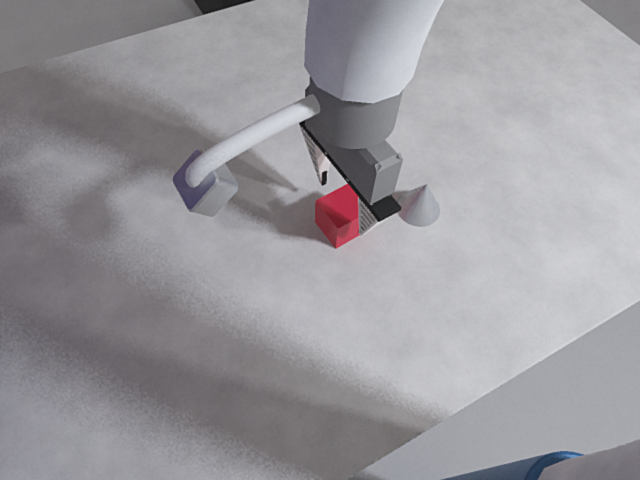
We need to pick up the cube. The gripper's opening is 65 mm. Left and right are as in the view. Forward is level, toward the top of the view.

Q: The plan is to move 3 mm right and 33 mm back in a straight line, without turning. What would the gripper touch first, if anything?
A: The cube
